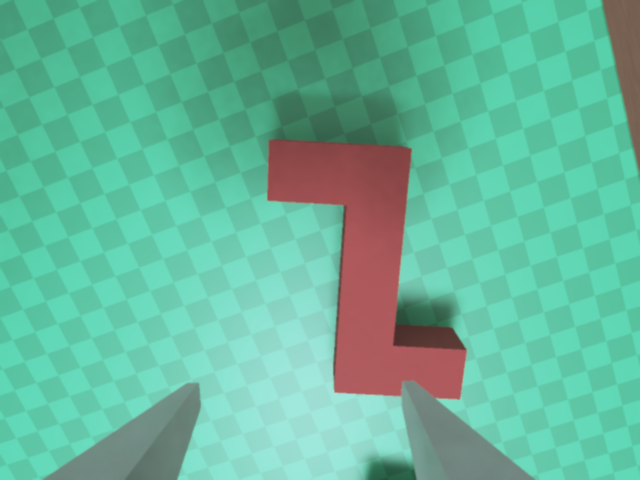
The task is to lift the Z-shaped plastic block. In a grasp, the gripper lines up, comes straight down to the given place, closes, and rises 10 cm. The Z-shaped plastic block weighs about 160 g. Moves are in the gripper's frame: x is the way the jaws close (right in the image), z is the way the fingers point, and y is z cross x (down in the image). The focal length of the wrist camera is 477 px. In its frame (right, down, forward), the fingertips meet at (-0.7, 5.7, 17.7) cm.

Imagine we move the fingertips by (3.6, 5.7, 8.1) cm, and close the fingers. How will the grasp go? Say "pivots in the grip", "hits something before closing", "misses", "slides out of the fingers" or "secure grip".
misses
